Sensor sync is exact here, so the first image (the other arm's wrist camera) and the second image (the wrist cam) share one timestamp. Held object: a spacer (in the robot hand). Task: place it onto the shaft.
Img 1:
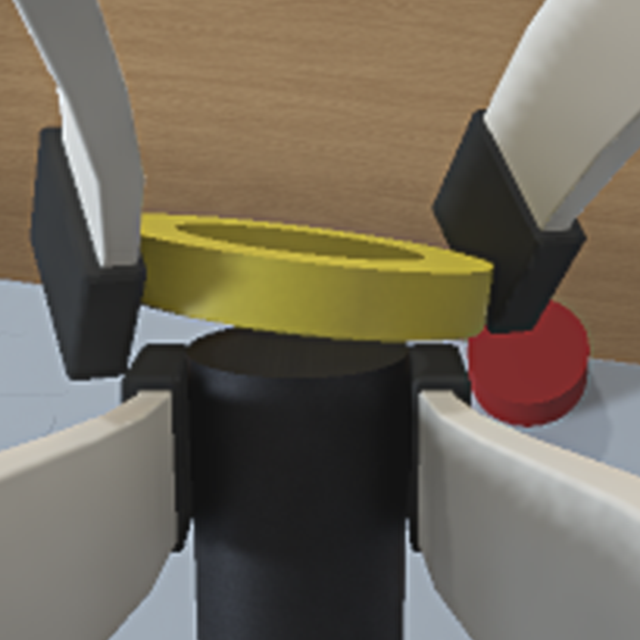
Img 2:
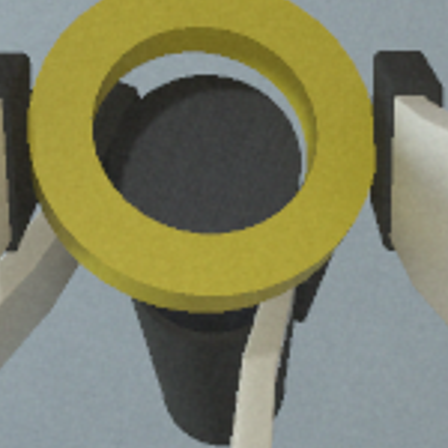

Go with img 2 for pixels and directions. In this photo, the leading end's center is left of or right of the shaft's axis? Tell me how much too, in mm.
0.6 mm left
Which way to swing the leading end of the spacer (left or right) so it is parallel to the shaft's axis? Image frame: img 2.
Right
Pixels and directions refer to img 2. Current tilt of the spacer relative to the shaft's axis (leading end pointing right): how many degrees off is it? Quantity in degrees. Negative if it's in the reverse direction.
-9
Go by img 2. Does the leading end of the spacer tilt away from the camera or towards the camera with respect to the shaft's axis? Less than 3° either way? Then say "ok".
ok
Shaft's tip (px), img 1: (298, 347)
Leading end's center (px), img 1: (293, 304)
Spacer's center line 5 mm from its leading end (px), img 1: (298, 260)
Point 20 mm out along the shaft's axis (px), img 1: (296, 171)
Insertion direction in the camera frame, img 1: [0.00, 0.94, 0.33]
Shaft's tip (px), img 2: (205, 162)
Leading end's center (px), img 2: (199, 149)
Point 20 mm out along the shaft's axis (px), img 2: (200, 102)
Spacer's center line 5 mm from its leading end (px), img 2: (204, 133)
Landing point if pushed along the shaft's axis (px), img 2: (200, 163)
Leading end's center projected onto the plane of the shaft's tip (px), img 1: (293, 348)
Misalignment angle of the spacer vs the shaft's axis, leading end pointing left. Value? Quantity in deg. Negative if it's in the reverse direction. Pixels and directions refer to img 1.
7
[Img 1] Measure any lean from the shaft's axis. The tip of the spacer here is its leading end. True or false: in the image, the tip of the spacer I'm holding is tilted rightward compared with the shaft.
False
